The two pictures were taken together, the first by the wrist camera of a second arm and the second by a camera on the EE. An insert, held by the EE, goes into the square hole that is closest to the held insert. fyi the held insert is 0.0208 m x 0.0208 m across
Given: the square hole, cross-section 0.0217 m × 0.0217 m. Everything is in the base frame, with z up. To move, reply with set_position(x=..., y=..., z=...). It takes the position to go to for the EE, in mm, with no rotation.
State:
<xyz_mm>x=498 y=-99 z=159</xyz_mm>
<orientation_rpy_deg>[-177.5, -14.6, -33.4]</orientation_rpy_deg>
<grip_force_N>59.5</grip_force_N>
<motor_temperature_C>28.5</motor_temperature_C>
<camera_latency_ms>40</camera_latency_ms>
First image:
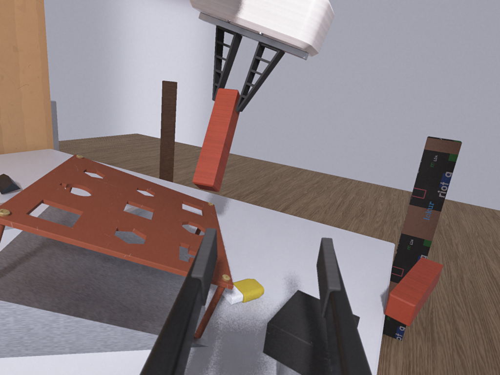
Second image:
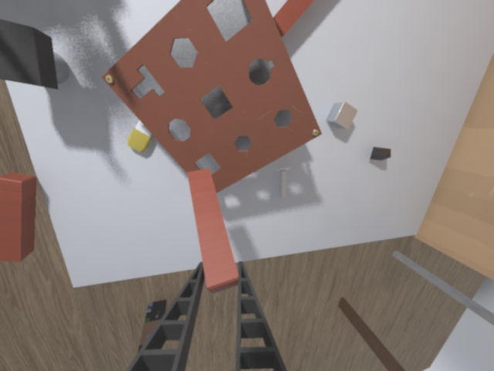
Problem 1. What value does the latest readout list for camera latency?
40 ms
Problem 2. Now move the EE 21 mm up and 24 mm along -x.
set_position(x=474, y=-99, z=180)
